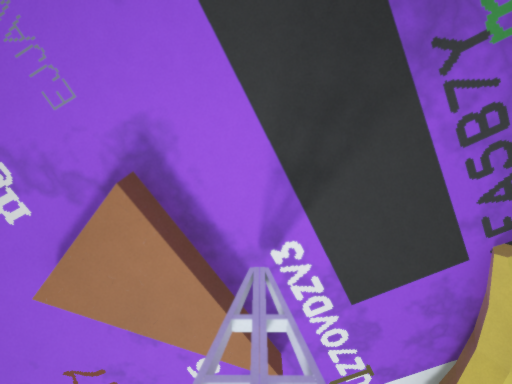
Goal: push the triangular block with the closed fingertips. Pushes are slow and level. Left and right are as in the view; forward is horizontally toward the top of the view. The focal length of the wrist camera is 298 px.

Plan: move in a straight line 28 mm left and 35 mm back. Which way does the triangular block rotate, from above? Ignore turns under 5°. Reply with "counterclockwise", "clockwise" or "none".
clockwise
